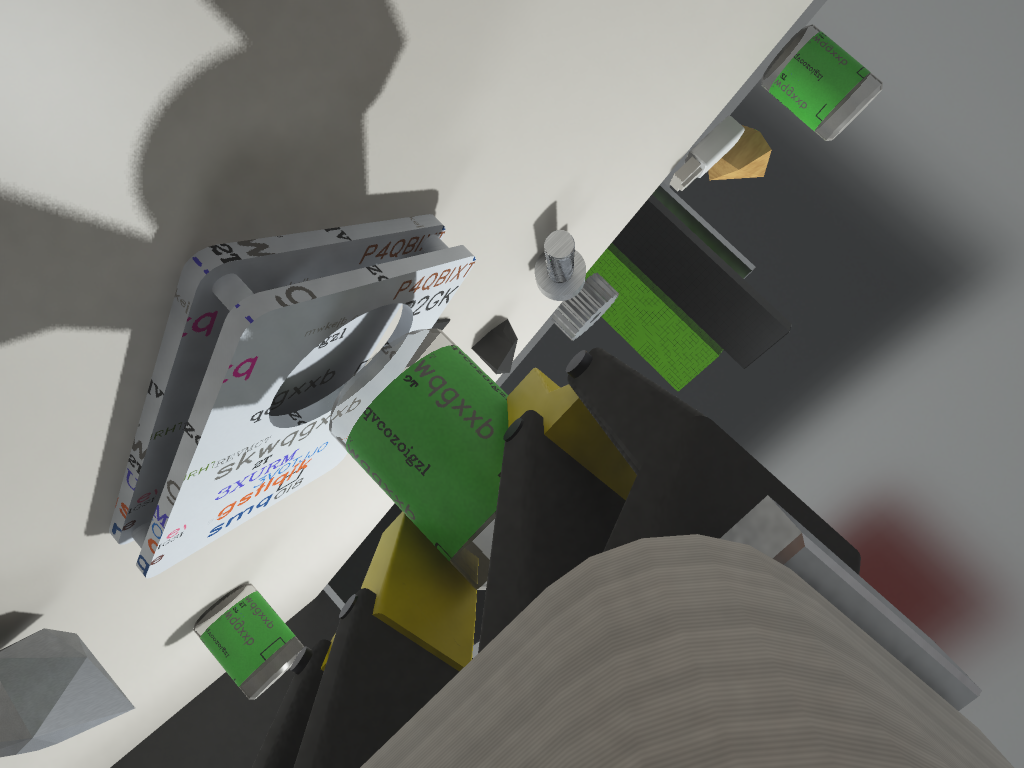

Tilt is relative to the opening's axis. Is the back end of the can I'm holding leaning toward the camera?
Yes.

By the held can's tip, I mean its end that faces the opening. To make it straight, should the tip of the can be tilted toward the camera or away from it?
The tip should be tilted 3° toward the camera.

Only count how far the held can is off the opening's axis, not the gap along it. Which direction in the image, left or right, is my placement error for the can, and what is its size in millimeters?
Right, 4.9 mm

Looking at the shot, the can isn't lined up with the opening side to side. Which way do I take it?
Left

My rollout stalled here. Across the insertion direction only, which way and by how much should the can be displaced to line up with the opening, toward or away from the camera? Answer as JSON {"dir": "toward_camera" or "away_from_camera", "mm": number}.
{"dir": "away_from_camera", "mm": 4.7}
